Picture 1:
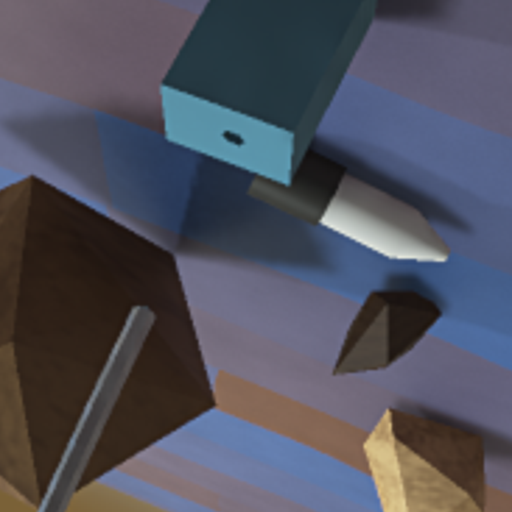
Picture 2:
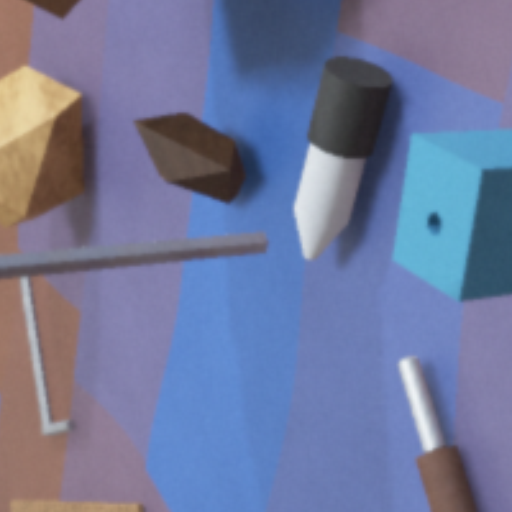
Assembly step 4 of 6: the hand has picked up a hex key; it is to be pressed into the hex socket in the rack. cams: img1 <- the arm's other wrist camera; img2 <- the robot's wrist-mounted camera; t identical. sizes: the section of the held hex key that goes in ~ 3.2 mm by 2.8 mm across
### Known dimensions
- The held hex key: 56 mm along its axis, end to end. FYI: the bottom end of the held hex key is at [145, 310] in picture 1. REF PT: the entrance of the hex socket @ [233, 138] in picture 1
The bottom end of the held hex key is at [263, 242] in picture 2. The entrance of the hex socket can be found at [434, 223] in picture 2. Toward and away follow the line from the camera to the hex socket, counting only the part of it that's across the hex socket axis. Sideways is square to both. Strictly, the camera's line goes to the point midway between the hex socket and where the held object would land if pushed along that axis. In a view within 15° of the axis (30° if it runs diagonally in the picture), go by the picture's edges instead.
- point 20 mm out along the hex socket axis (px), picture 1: [172, 257]
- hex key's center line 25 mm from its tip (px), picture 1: [66, 479]
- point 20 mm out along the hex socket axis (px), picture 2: [316, 234]
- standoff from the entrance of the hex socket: 29 mm
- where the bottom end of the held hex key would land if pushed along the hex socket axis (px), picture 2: [437, 226]
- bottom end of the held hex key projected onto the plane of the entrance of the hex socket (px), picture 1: [233, 136]

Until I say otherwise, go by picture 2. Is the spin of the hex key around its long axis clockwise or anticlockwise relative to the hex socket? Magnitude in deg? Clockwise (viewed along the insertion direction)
Unclear from this view: somewhere between 43.0 degrees clockwise and 1.0 degrees clockwise. A closer look or another angle would help.

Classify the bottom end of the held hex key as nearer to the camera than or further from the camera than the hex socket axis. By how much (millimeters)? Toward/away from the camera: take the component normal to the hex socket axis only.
nearer, 1 mm

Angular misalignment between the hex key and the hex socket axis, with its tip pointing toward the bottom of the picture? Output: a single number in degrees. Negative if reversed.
0.0

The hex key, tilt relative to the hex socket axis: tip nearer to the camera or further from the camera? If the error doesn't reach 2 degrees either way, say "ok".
ok

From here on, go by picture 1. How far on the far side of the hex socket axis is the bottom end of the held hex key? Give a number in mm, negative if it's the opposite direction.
-1
